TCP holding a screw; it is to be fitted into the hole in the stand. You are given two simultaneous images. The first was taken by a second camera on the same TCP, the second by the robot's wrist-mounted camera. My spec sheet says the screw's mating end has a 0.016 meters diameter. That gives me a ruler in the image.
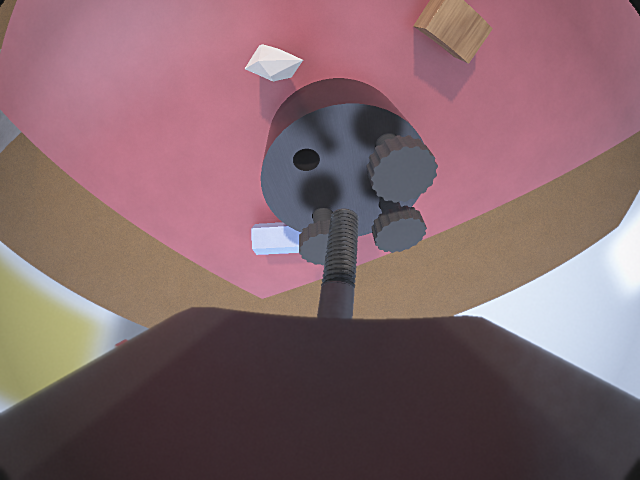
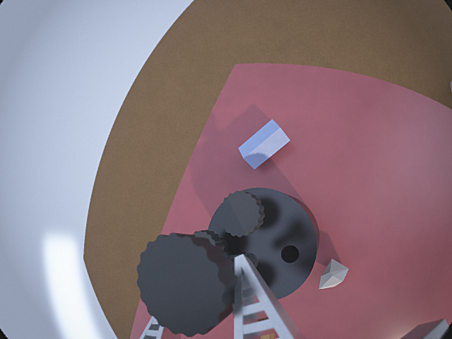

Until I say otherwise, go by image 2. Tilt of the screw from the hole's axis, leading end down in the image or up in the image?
down

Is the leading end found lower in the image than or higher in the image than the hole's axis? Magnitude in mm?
higher, 1.9 mm

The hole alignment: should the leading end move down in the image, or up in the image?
down

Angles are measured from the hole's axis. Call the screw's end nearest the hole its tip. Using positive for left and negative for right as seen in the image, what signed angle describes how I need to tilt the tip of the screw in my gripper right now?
-8.8°

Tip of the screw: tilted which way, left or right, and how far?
8.8° to the left
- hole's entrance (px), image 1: (306, 160)
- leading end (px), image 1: (344, 217)
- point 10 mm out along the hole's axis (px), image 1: (306, 169)
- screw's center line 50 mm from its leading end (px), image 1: (336, 301)
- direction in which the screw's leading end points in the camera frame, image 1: [0.14, -0.80, 0.59]
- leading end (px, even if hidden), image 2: (248, 261)
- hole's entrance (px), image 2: (289, 254)
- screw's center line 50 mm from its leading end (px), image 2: (218, 273)
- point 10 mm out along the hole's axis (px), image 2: (287, 256)
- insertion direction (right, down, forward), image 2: [0.55, 0.23, 0.80]
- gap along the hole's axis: 38.8 mm
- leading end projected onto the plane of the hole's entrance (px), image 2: (265, 251)
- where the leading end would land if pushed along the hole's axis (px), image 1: (336, 175)

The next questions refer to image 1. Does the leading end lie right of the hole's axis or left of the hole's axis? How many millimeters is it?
right, 17.9 mm

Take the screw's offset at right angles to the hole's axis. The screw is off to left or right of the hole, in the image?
Right
